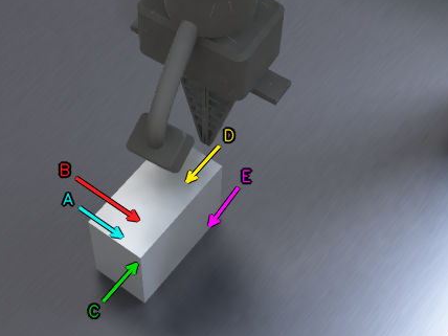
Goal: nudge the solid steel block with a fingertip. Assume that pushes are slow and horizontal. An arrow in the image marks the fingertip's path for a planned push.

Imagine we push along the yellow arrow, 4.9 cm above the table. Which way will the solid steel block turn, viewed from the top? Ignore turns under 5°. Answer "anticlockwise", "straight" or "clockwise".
straight
